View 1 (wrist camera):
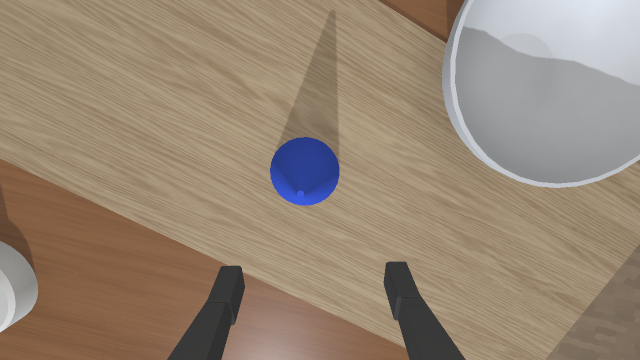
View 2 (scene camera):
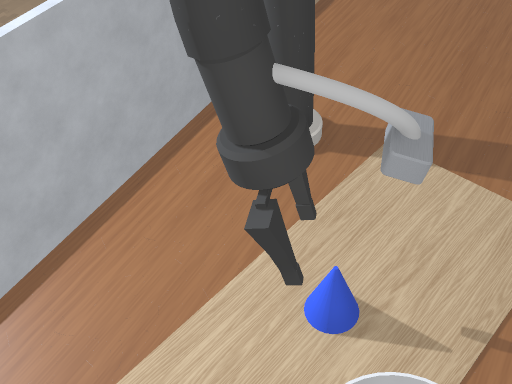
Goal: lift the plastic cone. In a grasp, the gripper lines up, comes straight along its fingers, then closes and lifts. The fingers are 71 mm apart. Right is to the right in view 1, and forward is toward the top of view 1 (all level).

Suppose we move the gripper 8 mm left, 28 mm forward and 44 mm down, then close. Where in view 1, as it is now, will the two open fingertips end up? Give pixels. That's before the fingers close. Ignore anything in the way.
[246, 199] and [357, 196]

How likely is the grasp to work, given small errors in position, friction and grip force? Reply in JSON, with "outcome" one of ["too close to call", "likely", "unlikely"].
{"outcome": "too close to call"}
